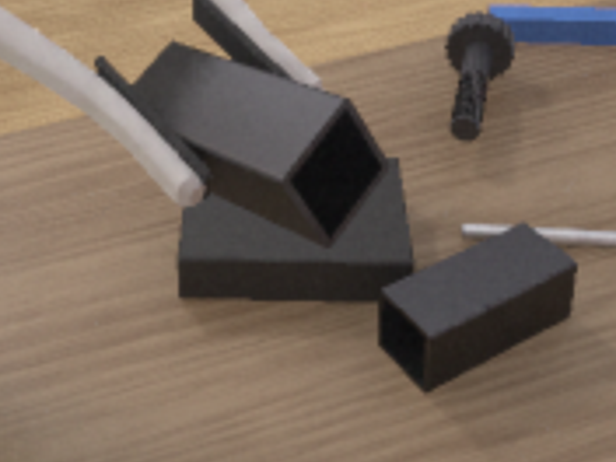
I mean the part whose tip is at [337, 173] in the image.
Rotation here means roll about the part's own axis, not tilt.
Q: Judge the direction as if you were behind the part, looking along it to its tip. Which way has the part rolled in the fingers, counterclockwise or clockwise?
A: clockwise
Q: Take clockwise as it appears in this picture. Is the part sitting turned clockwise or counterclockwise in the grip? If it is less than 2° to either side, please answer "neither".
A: counterclockwise
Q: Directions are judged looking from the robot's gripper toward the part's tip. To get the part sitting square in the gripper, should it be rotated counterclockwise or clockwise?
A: counterclockwise
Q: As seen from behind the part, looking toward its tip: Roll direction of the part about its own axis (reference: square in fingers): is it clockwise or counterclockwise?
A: clockwise
